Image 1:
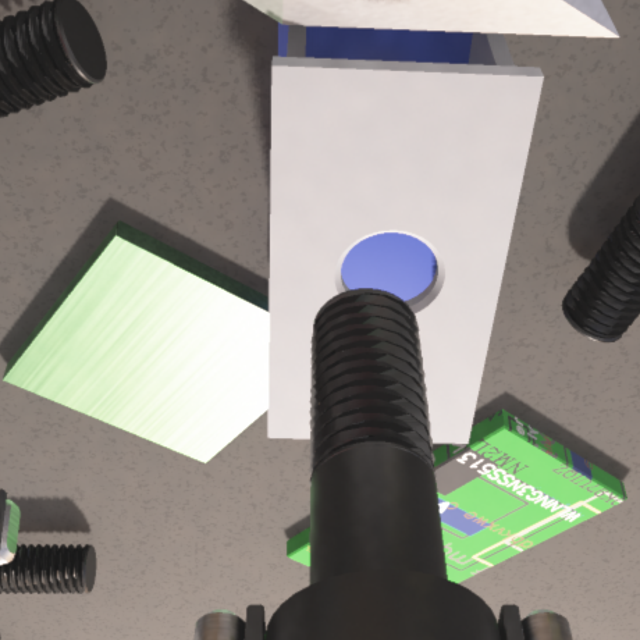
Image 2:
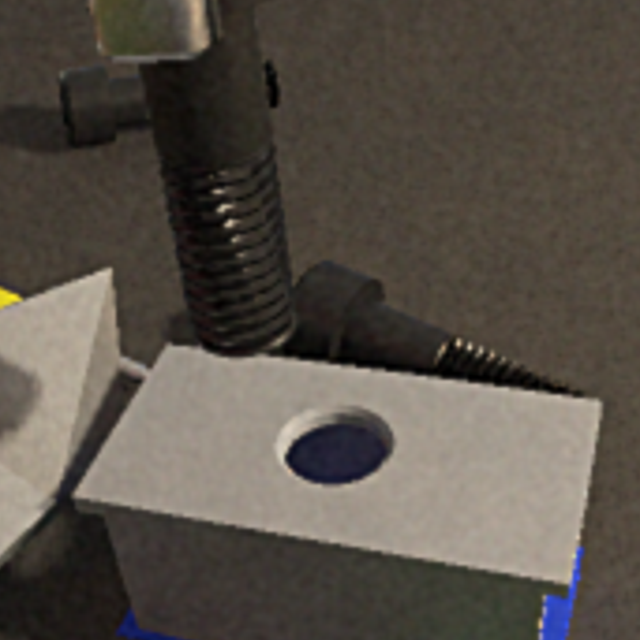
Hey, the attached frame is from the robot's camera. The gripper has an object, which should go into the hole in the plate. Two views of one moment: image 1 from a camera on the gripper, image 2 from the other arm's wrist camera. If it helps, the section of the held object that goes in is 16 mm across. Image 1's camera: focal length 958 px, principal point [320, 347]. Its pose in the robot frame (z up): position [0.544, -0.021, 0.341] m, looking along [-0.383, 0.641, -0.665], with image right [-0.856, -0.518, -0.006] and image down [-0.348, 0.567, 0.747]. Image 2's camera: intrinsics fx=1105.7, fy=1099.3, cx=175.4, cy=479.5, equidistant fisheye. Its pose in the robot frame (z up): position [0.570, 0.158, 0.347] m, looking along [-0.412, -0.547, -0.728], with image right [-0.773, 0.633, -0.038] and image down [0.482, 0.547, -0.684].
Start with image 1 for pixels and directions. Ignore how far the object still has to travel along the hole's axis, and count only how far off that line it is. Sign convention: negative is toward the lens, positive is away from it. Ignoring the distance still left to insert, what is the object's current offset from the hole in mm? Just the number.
-10.9
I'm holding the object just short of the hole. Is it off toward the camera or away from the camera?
It's off toward the camera.
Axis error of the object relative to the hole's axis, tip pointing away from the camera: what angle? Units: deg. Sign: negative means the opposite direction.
0
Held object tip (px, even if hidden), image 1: [364, 327]
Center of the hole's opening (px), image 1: [389, 276]
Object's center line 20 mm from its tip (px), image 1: [369, 423]
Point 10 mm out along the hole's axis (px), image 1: [393, 312]
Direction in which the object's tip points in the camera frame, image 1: [0.00, -0.65, 0.76]
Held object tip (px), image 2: [244, 327]
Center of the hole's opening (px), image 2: [334, 443]
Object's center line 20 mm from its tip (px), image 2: [225, 211]
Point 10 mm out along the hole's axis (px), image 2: [330, 396]
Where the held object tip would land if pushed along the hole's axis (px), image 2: [264, 459]
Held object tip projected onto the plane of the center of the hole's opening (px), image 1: [359, 227]
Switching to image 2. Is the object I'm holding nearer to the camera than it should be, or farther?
It's nearer than it should be.
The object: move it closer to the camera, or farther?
Farther
